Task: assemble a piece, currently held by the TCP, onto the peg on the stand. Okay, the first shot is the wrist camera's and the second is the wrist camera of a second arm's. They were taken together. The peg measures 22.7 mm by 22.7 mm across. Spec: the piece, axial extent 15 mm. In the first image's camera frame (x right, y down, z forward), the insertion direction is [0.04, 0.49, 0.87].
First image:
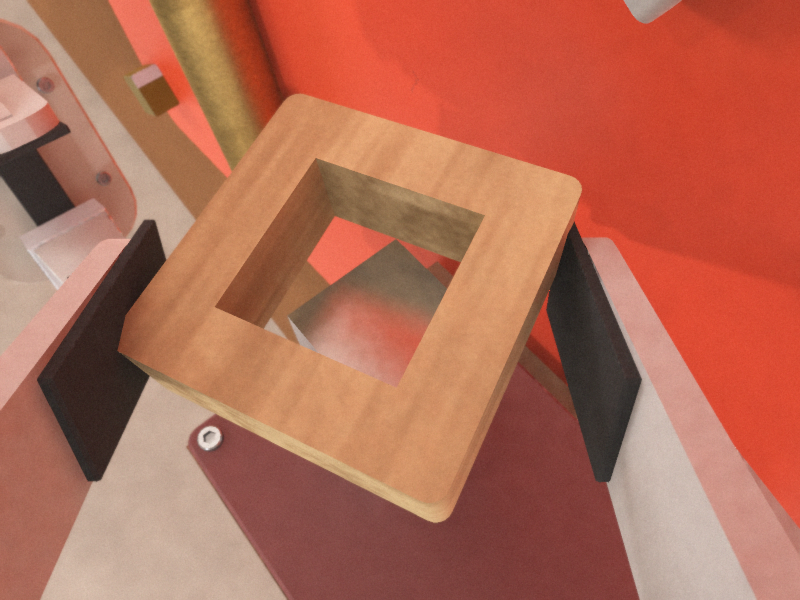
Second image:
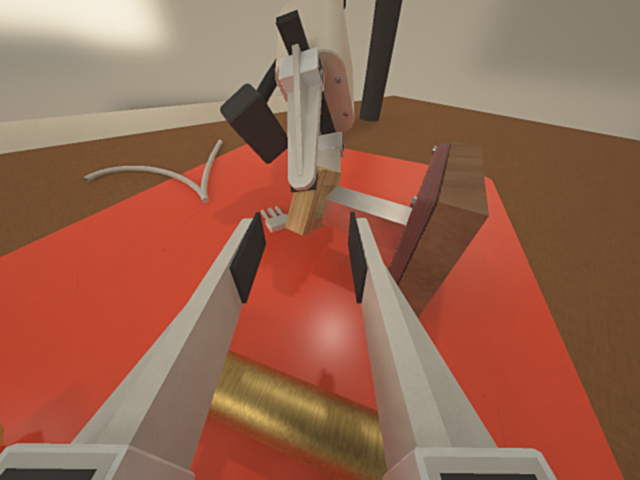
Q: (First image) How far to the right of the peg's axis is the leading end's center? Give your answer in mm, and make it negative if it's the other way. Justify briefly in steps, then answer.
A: Leading end at (367, 310), peg at (386, 322)
Gap along the axis ≈ 4.4 mm
Pushed straight on, it lands at (370, 323)
Its miss has a component of 15.7 px to the left
Scale that way ≈ 6.3 px/mm
Offset = 15.7 / 6.3 = 2.5 mm
So: -2.5
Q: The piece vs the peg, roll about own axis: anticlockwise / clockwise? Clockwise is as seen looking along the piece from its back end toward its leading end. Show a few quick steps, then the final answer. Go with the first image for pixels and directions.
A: Across its leading end, its midline runs from (240, 258) to (514, 370)
Matched to the peg, that would run from (281, 217) to (474, 424)
So it's rolled about 24° anticlockwise
So: anticlockwise
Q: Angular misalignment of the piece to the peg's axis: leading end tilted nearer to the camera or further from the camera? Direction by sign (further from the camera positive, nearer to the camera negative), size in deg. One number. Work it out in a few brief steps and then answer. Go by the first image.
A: Leading end at (367, 310)
10 mm back along its center line: (357, 278)
If it were straight, that would be at (361, 276)
The difference has a component of 1.1 px nearer to the camera
At about 6.13 px/mm, that's 1.1 / 6.13 = 0.2 mm
Its back end leans asin(0.2 / 10) = 1° that way, so its leading end points further from the camera
So: +1
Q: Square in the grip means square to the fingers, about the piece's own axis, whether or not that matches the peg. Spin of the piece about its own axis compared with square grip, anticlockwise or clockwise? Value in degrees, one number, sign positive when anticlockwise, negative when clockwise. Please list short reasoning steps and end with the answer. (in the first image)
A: Across its leading end, its midline runs from (240, 258) to (514, 370)
Square in the fingers, that would run from (217, 316) to (525, 303)
So it's rolled about 26° clockwise
So: -26
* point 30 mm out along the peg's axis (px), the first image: (369, 205)
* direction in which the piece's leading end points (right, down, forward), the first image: [0.10, 0.46, 0.88]
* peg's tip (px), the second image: (329, 205)
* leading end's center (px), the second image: (323, 202)
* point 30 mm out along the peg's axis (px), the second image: (296, 194)
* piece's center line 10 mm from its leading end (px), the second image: (312, 197)
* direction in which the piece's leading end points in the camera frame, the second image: [0.88, 0.38, -0.27]
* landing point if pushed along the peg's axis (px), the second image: (329, 203)
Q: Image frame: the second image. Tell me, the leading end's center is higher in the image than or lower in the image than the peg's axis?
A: higher
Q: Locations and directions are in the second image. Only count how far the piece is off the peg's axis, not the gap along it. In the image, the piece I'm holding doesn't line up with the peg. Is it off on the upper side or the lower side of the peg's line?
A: upper
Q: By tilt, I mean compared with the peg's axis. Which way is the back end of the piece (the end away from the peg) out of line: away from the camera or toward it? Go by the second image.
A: Toward it
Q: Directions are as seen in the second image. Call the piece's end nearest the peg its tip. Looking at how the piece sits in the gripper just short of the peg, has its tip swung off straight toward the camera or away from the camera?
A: Its tip has swung 3° away from the camera.
